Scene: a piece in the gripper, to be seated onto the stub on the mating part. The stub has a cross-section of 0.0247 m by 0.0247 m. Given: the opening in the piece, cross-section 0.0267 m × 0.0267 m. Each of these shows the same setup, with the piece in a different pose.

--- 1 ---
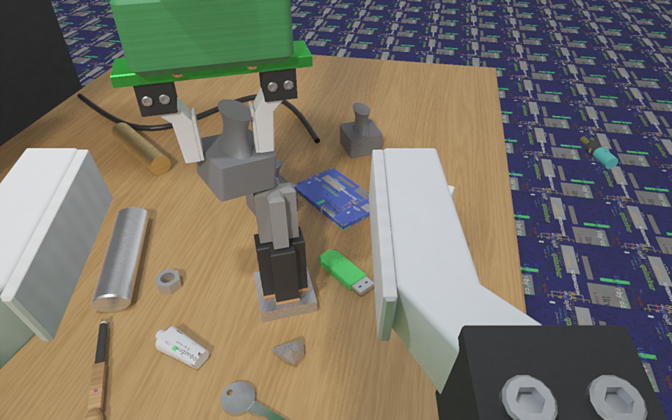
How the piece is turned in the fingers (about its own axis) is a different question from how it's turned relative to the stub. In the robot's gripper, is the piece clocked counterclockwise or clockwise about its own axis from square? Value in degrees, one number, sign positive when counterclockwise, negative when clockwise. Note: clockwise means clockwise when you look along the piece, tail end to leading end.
+21
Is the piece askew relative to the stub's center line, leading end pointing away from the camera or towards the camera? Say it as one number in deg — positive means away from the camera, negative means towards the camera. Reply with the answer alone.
-1
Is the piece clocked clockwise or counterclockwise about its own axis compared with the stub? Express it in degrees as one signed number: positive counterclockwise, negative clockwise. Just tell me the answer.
+21

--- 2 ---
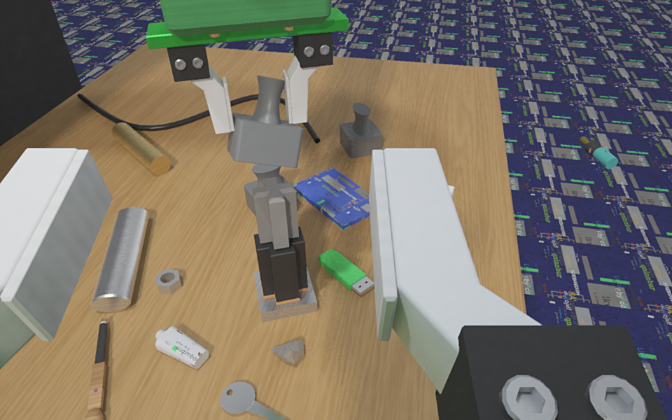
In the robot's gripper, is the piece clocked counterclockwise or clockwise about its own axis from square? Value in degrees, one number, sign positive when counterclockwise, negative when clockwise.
+5
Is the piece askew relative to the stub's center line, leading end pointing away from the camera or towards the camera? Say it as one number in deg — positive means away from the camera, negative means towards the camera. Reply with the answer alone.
-22
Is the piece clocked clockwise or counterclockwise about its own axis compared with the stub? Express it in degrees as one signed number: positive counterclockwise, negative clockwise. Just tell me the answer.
+2

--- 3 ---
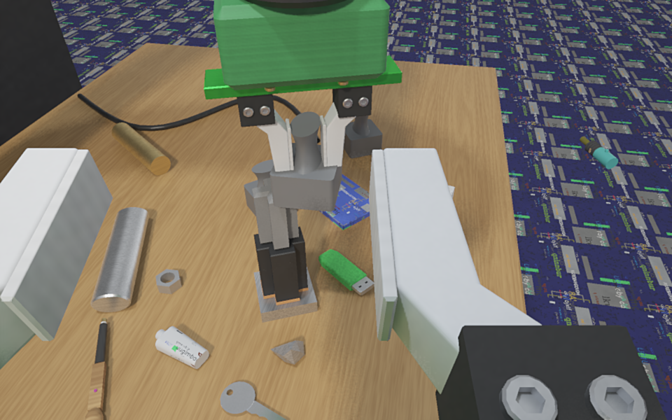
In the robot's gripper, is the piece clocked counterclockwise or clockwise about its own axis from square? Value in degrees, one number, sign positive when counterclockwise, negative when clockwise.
-19
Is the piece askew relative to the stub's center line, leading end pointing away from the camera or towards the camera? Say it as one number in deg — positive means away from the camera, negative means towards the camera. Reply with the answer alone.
0
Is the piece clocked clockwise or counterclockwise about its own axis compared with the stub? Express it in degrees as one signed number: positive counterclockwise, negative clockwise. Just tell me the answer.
-23

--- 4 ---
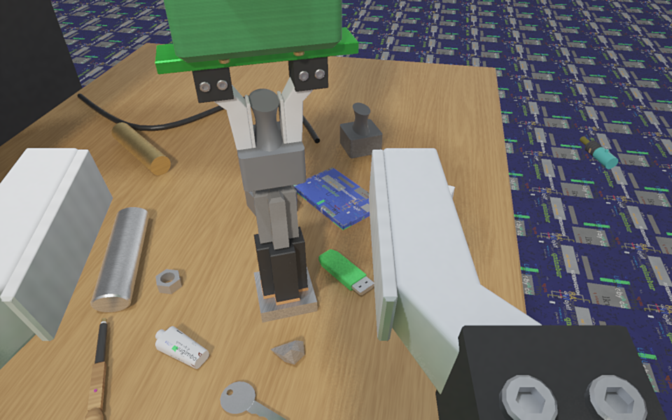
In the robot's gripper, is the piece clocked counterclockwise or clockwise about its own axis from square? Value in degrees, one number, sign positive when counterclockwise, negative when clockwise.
0
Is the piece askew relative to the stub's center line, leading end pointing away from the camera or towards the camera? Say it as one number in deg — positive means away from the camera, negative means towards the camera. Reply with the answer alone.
0
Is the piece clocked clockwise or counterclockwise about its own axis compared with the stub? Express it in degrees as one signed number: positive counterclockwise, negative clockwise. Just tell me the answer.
0

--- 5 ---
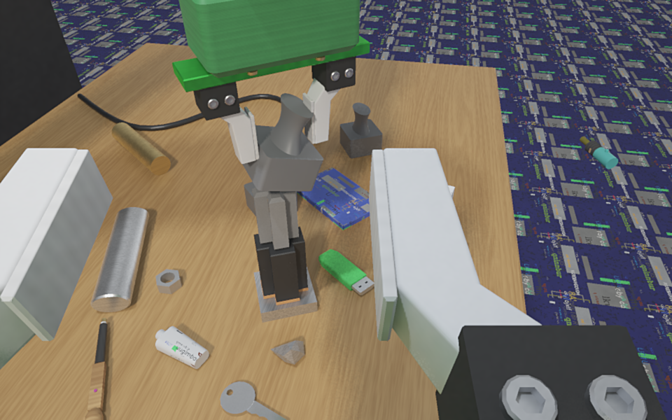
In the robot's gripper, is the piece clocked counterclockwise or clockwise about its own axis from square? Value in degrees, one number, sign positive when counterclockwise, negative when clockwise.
-1
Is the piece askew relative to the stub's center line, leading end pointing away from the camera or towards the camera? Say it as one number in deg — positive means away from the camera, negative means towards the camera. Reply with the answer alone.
-2
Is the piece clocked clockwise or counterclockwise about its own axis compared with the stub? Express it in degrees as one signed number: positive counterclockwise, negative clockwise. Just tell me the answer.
+13

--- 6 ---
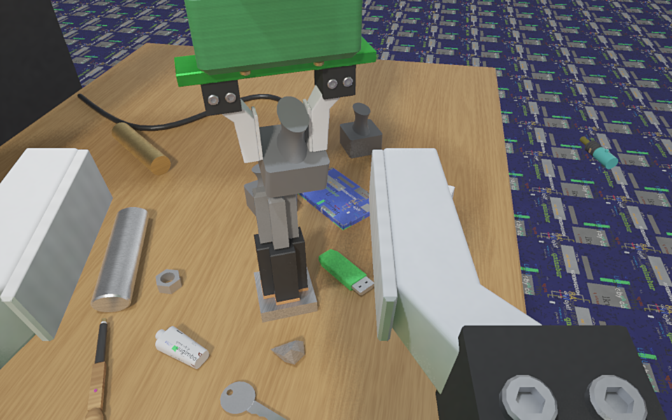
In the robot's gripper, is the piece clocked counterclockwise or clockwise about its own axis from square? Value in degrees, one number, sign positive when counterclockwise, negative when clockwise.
0
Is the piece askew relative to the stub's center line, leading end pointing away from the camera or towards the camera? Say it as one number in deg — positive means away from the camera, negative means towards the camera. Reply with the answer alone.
+14
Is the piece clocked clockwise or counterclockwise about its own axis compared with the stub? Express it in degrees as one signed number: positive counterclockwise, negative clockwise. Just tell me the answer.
+2

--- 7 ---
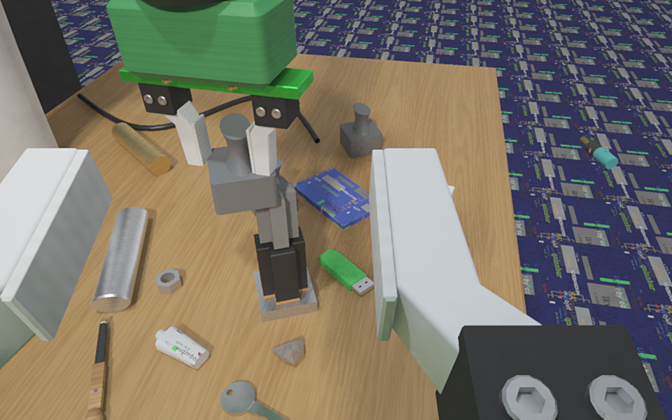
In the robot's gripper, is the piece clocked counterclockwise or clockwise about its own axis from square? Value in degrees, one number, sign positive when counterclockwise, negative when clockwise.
+31
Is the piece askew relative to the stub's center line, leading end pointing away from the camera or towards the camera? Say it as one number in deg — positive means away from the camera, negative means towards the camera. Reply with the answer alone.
+2
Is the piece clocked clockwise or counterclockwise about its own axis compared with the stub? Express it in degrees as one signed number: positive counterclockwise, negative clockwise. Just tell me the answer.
+1

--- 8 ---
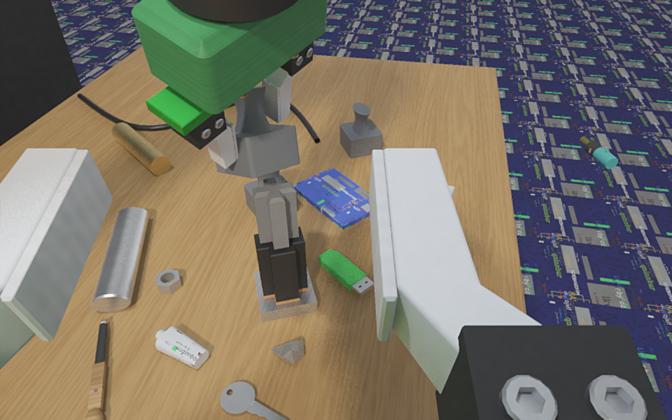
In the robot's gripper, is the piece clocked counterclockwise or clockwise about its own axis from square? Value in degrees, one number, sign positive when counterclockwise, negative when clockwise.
+2
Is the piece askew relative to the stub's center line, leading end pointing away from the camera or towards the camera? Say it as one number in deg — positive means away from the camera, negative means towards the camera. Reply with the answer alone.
-21
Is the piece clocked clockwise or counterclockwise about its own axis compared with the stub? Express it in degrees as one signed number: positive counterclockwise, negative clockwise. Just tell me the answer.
+34
